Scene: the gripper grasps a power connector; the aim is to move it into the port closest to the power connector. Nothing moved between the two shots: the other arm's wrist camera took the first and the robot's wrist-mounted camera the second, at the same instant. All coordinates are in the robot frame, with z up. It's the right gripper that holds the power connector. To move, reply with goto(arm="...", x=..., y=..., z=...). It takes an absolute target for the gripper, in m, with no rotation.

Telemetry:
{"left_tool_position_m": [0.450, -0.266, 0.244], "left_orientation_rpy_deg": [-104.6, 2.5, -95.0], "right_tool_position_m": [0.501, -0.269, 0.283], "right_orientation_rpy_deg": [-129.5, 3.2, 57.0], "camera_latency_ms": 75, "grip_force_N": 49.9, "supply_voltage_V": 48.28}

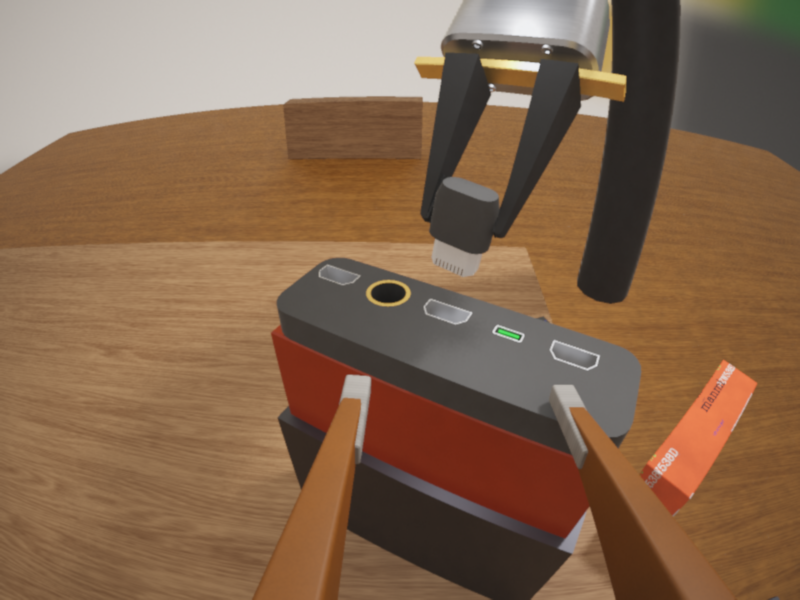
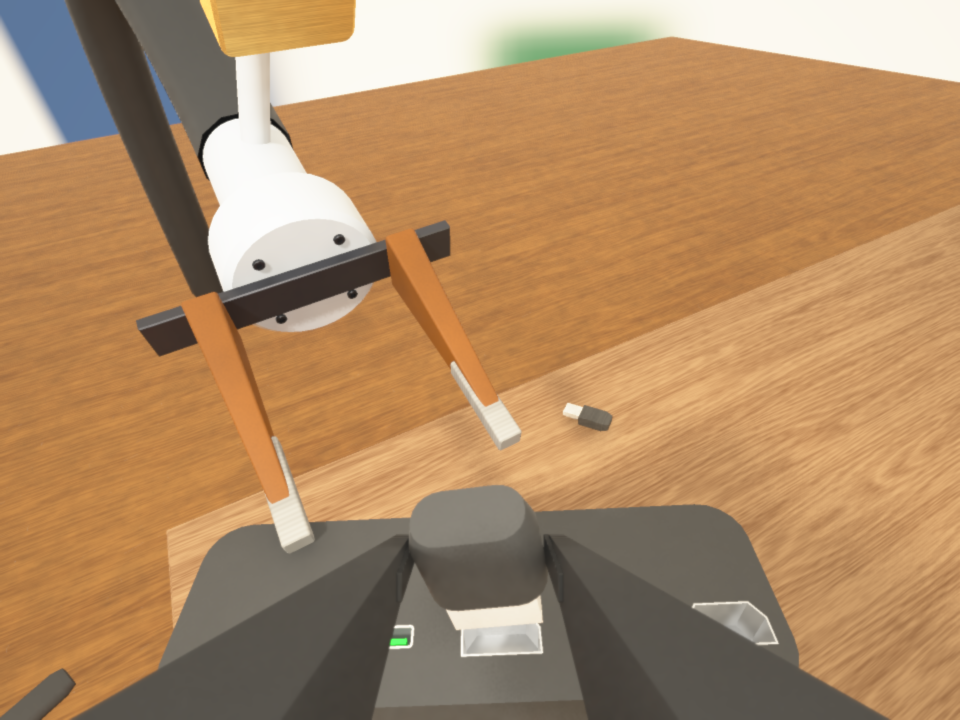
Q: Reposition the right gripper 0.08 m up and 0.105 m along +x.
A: goto(arm="right", x=0.606, y=-0.269, z=0.363)

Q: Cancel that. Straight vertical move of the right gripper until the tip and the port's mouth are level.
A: goto(arm="right", x=0.501, y=-0.269, z=0.259)
